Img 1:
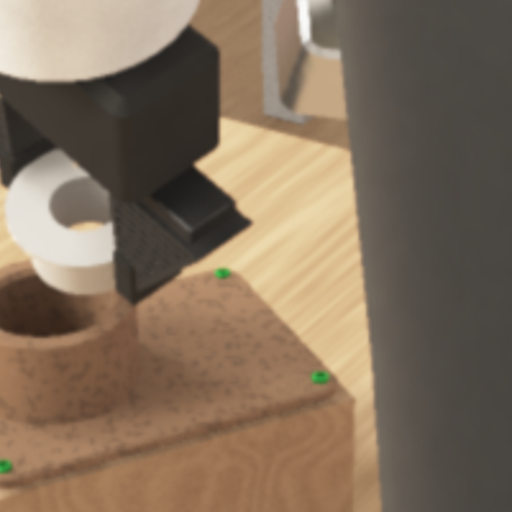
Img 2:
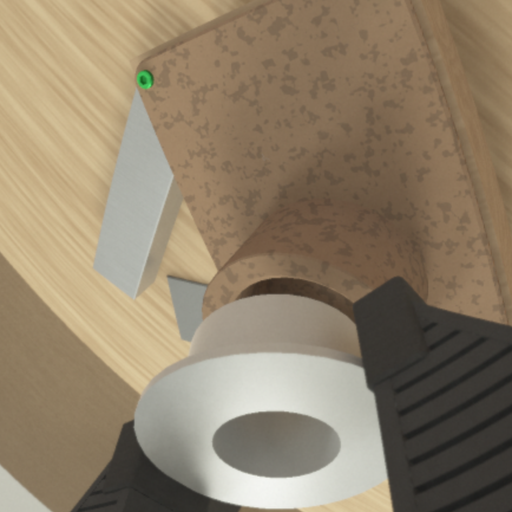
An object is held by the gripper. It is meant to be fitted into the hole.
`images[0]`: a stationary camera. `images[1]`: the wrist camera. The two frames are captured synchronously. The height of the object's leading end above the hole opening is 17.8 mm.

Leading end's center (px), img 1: [88, 249]
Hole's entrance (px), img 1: [48, 300]
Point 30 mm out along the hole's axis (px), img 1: [41, 211]
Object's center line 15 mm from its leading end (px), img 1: [85, 216]
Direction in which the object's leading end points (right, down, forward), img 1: [0.11, 0.56, 0.82]
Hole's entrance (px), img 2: [300, 347]
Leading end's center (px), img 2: [278, 361]
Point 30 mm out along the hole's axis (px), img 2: [245, 443]
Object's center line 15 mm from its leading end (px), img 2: [277, 422]
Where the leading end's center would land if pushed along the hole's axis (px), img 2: [309, 307]
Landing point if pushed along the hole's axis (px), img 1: [91, 301]
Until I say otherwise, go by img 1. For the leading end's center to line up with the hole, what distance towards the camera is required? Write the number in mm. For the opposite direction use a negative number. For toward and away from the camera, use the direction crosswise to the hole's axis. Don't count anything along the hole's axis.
-2.8
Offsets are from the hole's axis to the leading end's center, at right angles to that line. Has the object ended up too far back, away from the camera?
No
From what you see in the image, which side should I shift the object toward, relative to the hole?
The left
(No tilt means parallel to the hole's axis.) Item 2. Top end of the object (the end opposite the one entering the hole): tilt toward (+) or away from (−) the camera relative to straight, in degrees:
20.9°
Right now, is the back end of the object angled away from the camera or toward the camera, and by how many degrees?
Toward the camera, 20.9 degrees
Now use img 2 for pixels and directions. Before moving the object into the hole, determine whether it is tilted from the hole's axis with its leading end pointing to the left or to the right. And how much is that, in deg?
19.5 degrees left
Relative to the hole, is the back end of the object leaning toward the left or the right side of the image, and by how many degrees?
Toward the right side, 19.5 degrees
